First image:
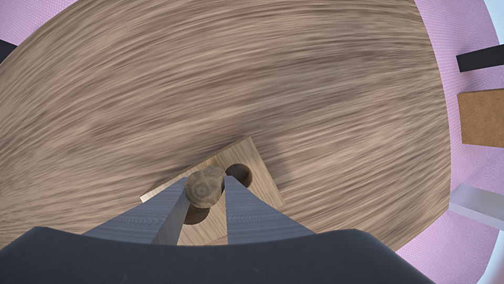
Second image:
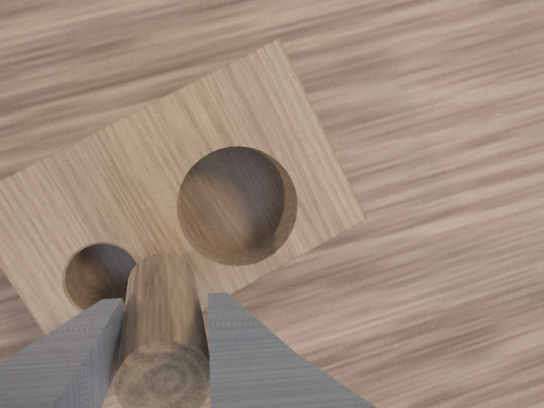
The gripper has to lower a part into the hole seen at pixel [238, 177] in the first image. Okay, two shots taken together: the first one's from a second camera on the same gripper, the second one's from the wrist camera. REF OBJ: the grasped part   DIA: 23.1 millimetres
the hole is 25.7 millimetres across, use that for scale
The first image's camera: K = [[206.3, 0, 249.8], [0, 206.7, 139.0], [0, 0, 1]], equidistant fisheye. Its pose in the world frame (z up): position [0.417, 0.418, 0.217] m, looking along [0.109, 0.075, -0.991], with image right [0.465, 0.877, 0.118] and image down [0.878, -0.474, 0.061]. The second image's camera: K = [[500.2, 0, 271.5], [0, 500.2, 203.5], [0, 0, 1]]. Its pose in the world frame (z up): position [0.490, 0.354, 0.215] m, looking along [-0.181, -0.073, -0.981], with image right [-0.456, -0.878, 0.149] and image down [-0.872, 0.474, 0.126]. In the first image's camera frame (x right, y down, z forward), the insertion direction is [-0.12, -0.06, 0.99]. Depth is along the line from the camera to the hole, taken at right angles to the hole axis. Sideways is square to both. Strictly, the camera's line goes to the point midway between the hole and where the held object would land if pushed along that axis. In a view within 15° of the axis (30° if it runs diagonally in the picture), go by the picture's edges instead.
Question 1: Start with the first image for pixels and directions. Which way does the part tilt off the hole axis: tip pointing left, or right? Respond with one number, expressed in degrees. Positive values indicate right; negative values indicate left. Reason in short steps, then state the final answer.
Tip at [214, 179]
50 mm back along its center line: [204, 188]
If it were straight, that would be at [210, 199]
The difference has a component of 5.6 px left
At about 1.57 px/mm, that's 5.6 / 1.57 = 3.6 mm
Its tail end leans asin(3.6 / 50) = 4° that way, so its tip points right
So: 4
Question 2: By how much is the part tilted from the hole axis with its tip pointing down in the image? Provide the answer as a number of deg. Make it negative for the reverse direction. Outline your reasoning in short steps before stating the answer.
Tip at [214, 179]
50 mm back along its center line: [204, 188]
If it were straight, that would be at [210, 199]
The difference has a component of 10.8 px up in the image
At about 1.5 px/mm, that's 10.8 / 1.5 = 7.2 mm
Its tail end leans asin(7.2 / 50) = 8° that way, so its tip points down in the image
So: 8
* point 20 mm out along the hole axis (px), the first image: [239, 183]
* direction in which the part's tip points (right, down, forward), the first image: [-0.04, 0.08, 1.00]
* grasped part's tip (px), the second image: [162, 284]
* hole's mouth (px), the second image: [102, 280]
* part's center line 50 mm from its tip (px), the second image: [164, 367]
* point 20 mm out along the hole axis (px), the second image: [90, 297]
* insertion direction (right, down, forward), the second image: [-0.15, -0.13, 0.98]
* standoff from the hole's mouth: 6.6 mm
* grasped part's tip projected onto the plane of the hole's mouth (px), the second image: [163, 279]
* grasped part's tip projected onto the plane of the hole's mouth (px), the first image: [214, 177]
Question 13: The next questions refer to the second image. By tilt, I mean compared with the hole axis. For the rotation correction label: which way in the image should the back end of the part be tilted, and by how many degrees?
Left, 7°
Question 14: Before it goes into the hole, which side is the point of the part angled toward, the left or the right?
It's angled toward the left.
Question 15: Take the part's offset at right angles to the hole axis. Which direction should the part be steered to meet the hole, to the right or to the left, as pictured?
It should be steered to the left.
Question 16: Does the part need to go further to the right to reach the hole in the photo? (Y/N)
N
